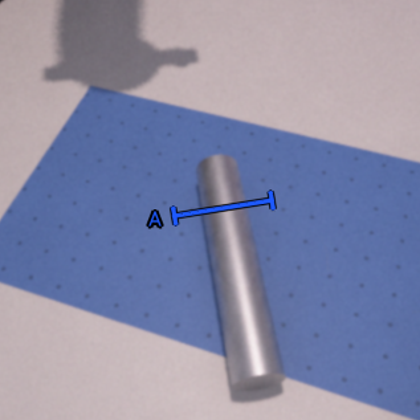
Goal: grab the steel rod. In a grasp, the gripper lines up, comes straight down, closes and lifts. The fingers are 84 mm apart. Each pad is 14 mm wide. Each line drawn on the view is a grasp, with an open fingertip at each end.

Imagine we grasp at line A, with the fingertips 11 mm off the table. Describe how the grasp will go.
It swings in the fingers, since they grip too far from its center of mass.
